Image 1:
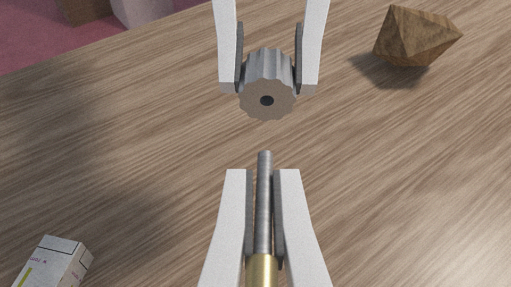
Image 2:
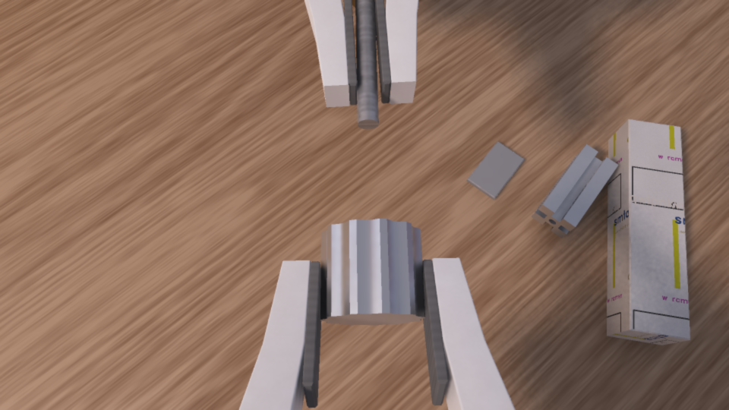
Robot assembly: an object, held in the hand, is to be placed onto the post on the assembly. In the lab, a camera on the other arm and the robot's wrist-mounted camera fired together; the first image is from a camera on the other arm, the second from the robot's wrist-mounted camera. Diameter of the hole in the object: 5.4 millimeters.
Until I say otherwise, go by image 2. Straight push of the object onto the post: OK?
Yes. It's lined up and straight, so slide it straight on.
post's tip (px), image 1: [265, 155]
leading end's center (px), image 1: [266, 100]
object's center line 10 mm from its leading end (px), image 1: [267, 83]
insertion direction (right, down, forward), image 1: [-0.04, 0.74, -0.67]
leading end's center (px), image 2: [370, 233]
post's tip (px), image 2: [368, 124]
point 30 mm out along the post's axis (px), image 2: [371, 247]
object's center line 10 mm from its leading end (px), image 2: [371, 278]
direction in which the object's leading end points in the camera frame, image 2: [-0.02, -0.95, 0.32]
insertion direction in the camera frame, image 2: [-0.02, -0.95, 0.32]
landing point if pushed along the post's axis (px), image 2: [368, 124]
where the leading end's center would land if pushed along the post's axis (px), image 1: [265, 155]
